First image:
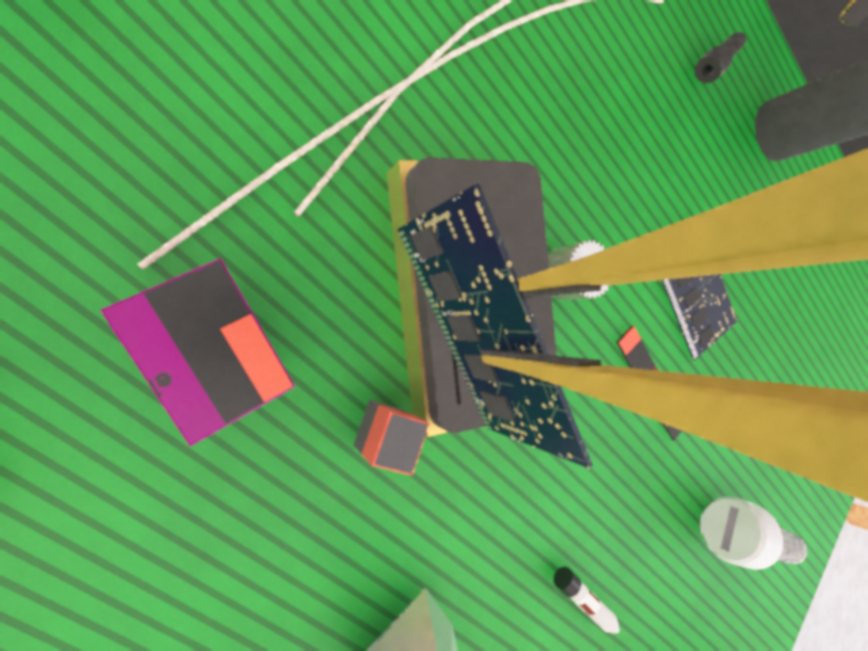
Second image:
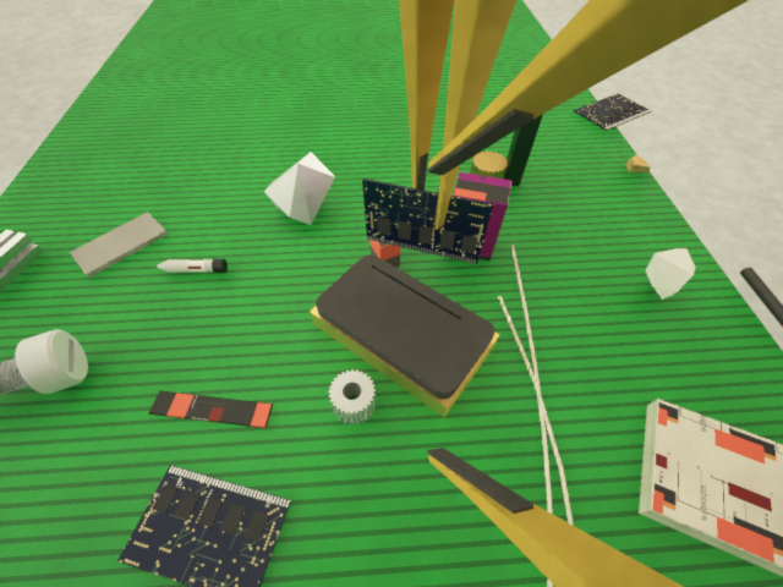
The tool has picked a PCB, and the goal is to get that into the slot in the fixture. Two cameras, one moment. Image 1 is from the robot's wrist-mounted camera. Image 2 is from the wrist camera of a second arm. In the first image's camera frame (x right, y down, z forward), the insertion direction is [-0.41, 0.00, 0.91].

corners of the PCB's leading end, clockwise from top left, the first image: x=398, y=233, x=402, y=232, x=487, y=422, x=484, y=424
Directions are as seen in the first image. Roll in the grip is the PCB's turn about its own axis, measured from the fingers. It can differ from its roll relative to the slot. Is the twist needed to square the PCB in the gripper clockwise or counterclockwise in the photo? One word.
clockwise
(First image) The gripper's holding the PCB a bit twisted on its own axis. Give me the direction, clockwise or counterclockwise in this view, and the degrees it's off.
Counterclockwise, 27°
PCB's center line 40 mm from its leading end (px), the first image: x=514, y=334
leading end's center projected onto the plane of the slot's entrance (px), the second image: x=418, y=274
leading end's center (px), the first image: x=445, y=332
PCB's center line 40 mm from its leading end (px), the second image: x=424, y=204
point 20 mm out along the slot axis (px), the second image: x=415, y=272
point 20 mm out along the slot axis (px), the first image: x=473, y=310
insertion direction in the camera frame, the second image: [0.00, 0.57, 0.82]
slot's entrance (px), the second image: x=414, y=291
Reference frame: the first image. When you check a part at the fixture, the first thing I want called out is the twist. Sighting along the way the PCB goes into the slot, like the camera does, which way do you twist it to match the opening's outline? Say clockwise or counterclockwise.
clockwise
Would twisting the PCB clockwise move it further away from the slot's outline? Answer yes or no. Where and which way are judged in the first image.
No
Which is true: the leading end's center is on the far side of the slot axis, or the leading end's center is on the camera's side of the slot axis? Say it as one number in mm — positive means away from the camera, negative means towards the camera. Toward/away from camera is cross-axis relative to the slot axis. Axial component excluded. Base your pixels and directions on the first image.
-13.8
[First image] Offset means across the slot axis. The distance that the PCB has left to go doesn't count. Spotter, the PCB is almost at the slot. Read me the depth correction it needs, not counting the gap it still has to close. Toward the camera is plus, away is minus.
-13.8 mm
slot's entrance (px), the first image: x=449, y=311
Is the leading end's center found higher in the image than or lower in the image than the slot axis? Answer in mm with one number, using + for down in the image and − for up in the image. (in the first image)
7.8
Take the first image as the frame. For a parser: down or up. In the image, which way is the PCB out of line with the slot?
down
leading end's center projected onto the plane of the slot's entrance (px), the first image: x=418, y=331
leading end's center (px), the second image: x=420, y=250
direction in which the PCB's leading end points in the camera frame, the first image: [-0.43, 0.00, 0.90]
